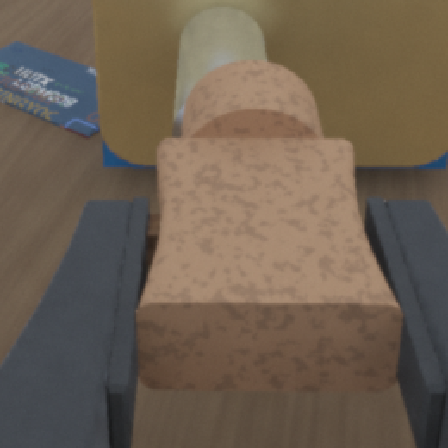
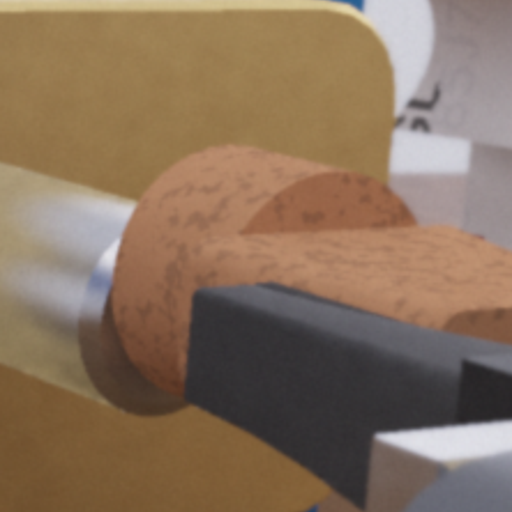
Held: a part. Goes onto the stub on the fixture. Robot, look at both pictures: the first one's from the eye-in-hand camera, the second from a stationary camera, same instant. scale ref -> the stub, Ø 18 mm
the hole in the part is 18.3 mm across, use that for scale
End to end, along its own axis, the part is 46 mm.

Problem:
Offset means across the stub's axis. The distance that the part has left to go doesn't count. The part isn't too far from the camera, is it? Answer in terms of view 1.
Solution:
No, it isn't.
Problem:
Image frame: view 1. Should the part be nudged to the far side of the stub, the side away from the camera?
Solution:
Yes
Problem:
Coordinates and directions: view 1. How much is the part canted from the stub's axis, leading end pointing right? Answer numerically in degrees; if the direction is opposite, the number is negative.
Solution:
0
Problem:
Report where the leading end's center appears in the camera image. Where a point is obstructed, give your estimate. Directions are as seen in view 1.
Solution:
(249, 119)
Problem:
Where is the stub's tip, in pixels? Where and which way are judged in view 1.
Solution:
(225, 139)
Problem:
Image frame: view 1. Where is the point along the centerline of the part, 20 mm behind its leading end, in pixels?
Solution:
(256, 196)
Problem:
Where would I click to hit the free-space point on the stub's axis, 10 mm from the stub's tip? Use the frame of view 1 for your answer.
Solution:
(226, 175)
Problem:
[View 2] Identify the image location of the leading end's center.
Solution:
(217, 272)
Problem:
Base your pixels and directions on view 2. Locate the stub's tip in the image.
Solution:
(173, 320)
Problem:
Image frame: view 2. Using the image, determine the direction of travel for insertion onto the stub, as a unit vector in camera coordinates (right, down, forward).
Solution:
[-0.49, -0.24, 0.84]
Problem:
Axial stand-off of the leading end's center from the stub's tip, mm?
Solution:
0.2 mm
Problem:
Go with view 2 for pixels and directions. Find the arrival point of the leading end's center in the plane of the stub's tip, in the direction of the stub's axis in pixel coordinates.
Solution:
(215, 272)
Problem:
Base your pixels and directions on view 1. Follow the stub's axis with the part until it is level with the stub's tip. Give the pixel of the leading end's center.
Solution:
(249, 118)
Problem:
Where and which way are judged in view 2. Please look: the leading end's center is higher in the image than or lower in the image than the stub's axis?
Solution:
higher
